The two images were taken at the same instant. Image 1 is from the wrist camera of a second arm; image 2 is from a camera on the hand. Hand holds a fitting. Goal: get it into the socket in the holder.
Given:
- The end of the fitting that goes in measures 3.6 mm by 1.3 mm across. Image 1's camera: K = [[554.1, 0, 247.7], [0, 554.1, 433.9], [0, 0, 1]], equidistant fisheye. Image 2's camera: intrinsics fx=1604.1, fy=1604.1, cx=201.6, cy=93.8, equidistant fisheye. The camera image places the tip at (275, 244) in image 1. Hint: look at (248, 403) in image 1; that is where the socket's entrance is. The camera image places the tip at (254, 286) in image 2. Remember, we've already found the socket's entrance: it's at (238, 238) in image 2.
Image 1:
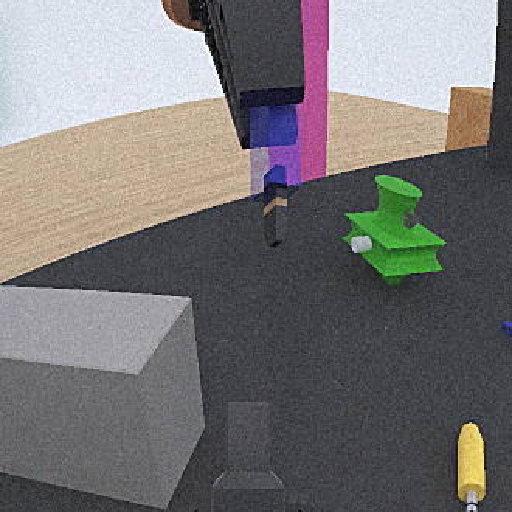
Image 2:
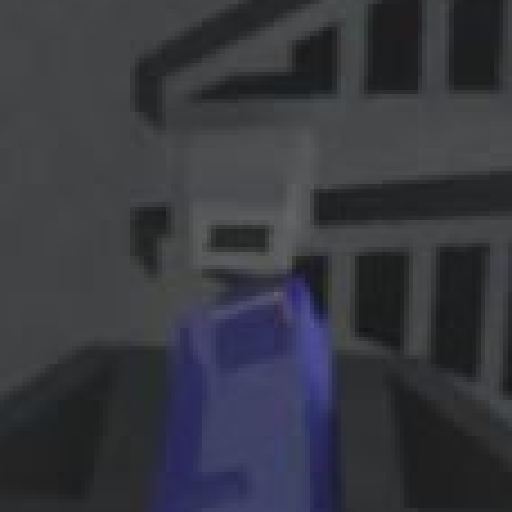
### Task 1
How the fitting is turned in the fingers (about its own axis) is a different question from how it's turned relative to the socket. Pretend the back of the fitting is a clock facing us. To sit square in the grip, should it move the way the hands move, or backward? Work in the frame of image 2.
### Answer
It should move the way the hands move, 21°.

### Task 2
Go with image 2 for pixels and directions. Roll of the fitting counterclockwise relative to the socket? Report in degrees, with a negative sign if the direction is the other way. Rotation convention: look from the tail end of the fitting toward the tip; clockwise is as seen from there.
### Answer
21

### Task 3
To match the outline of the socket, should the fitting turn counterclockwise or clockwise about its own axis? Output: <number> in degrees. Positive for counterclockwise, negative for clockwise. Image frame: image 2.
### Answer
-21

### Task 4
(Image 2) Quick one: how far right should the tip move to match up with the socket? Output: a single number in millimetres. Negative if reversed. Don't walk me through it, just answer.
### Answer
-1.1

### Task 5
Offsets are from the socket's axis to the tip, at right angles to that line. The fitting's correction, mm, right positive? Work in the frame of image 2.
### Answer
-1.1 mm

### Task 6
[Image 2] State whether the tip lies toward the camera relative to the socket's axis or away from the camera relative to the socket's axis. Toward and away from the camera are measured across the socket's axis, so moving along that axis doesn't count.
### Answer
Toward

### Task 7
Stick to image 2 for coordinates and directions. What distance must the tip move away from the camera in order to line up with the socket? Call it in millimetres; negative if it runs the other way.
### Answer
3.2
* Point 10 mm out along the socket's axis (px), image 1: (248, 314)
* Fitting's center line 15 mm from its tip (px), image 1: (274, 131)
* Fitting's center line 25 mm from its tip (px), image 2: (246, 501)
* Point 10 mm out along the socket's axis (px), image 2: (235, 290)
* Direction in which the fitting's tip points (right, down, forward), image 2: [0.04, -0.22, 0.98]
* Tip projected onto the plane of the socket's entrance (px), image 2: (257, 192)
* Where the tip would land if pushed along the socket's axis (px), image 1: (276, 402)
